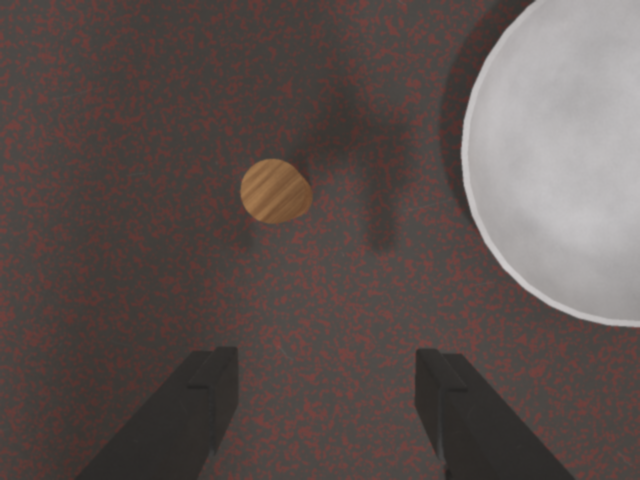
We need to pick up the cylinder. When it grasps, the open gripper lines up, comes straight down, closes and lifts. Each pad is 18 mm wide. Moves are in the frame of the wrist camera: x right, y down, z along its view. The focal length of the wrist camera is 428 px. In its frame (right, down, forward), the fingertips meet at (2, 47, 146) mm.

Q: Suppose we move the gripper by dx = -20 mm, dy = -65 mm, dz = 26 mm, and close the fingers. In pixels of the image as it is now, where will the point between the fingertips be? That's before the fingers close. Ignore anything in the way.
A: (276, 195)

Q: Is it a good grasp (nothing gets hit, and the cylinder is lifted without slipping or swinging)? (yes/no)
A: yes

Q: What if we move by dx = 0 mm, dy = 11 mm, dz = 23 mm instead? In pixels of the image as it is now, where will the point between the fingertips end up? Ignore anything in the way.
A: (325, 386)

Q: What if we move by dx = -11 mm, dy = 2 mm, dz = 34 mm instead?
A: (298, 356)

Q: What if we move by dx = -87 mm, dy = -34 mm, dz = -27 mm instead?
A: (13, 285)

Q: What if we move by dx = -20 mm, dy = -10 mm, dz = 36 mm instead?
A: (278, 326)

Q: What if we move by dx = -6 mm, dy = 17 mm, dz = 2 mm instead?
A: (309, 425)

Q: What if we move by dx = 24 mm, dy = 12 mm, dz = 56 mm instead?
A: (374, 365)

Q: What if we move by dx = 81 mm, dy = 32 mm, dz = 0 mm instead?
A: (562, 471)

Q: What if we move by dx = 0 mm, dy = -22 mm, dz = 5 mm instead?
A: (326, 310)
